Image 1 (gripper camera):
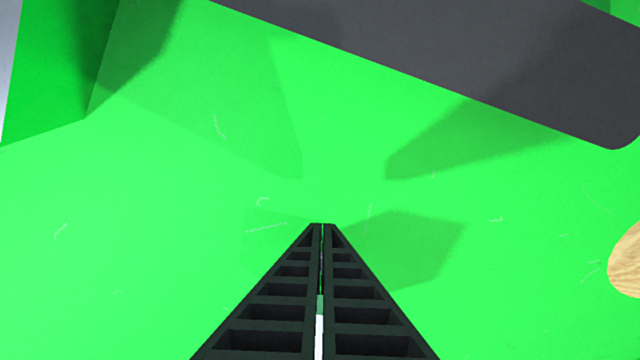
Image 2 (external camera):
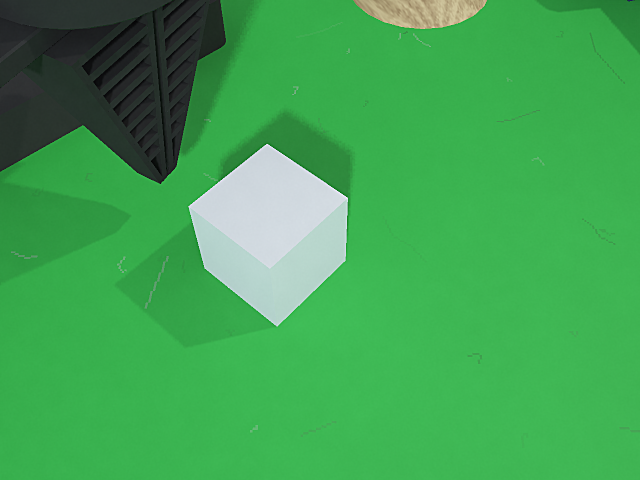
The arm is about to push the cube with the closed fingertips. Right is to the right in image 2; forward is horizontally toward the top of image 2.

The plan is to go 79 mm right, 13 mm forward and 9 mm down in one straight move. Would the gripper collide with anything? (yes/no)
yes
